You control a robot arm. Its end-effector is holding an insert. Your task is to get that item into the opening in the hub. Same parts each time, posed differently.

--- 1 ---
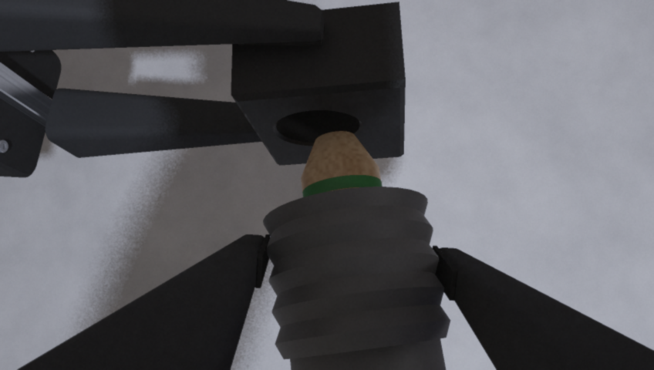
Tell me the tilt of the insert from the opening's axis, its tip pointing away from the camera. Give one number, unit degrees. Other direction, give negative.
0
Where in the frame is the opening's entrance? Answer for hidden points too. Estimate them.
(318, 129)
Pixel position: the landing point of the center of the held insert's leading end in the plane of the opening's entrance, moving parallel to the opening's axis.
(334, 129)
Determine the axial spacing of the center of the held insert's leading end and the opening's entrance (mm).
3.4 mm

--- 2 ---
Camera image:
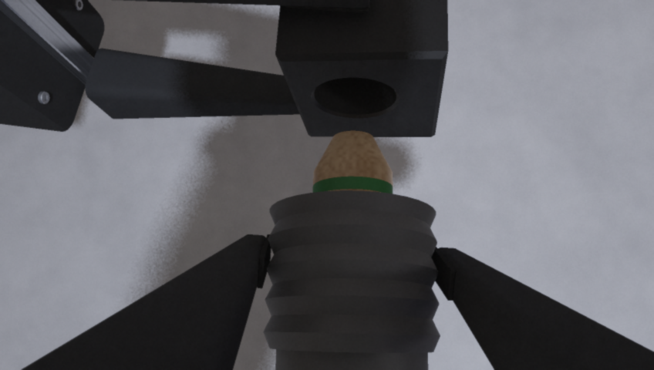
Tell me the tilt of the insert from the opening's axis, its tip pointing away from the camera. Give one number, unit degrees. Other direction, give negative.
-2
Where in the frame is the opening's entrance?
(354, 99)
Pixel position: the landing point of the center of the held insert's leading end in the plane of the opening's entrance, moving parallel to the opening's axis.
(354, 99)
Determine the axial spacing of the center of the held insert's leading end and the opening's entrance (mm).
13.7 mm

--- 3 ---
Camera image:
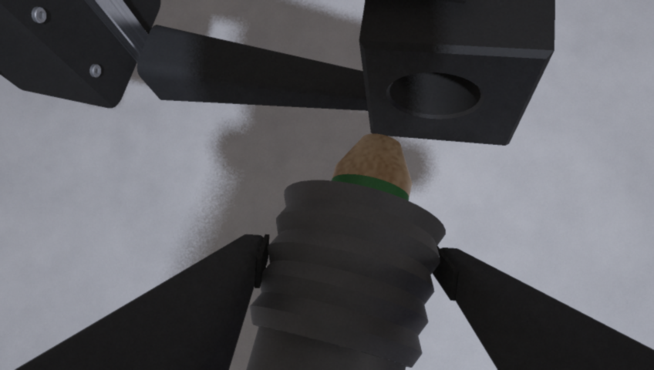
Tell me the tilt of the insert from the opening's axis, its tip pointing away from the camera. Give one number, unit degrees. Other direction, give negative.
1
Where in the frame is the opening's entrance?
(433, 97)
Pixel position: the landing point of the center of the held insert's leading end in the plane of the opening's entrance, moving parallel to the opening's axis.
(385, 112)
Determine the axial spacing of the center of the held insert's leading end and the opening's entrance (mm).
10.8 mm

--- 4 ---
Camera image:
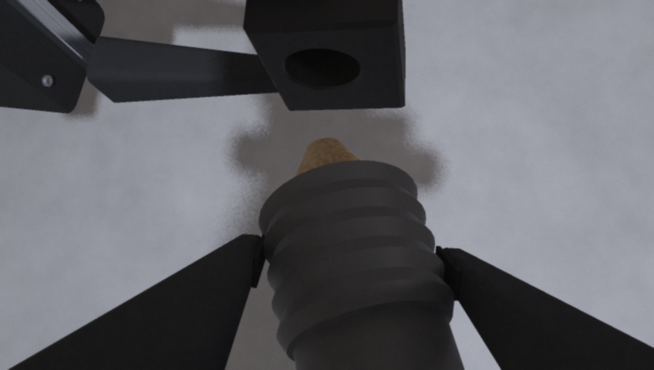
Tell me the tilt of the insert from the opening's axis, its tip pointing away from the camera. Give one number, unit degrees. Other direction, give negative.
15
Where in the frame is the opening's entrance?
(322, 70)
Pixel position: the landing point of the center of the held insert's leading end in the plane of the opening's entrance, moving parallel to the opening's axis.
(328, 71)
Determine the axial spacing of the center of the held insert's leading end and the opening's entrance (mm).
29.8 mm

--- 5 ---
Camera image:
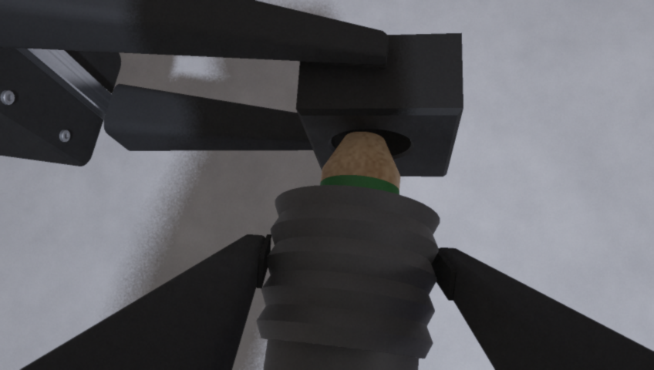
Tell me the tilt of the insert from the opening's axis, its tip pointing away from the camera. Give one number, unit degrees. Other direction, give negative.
0
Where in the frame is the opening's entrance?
(370, 146)
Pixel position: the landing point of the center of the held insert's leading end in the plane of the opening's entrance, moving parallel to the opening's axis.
(364, 135)
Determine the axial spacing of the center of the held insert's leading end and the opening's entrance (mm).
1.5 mm

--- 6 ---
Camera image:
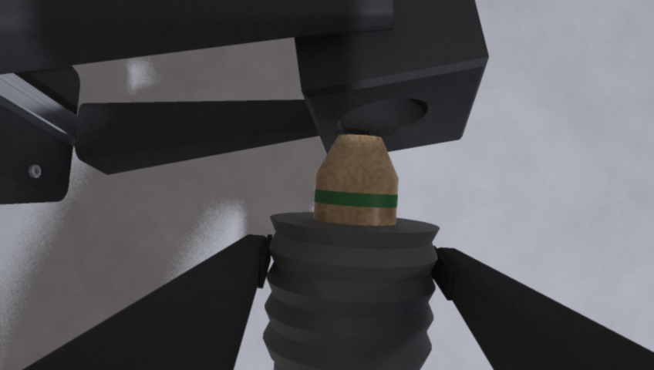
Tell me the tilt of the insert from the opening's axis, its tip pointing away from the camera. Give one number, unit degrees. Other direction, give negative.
-16
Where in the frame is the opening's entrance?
(384, 119)
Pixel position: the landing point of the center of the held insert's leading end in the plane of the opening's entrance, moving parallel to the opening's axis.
(357, 121)
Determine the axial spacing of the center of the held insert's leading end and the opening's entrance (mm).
4.9 mm

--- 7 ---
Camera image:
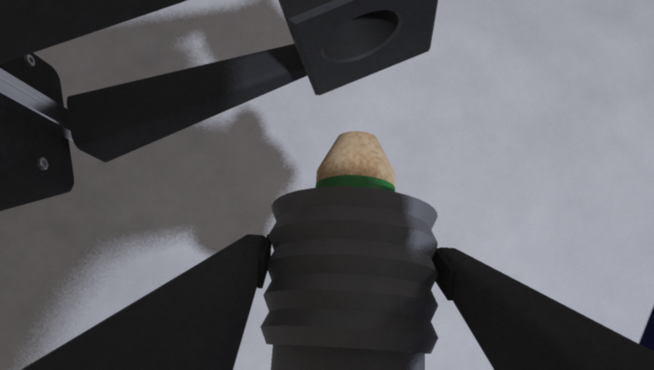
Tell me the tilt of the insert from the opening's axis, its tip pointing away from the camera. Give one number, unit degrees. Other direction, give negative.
9
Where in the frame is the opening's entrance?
(362, 38)
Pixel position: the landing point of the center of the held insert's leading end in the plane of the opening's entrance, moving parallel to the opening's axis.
(322, 55)
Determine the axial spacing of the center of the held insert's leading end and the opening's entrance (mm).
31.7 mm

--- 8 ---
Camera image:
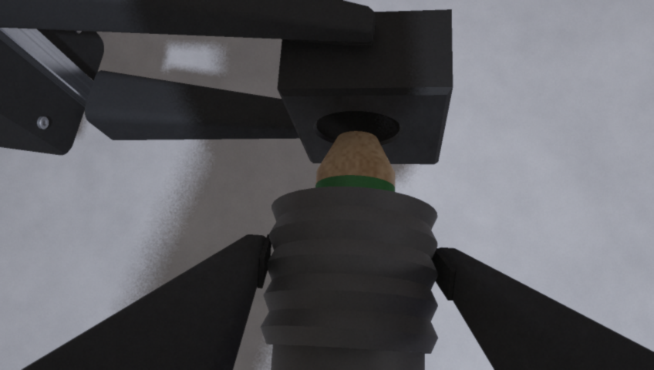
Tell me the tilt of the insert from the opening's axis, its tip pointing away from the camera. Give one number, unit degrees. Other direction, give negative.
0
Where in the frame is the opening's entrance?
(357, 130)
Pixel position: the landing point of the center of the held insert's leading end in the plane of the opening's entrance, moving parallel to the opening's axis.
(357, 130)
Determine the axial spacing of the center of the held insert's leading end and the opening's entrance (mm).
3.0 mm
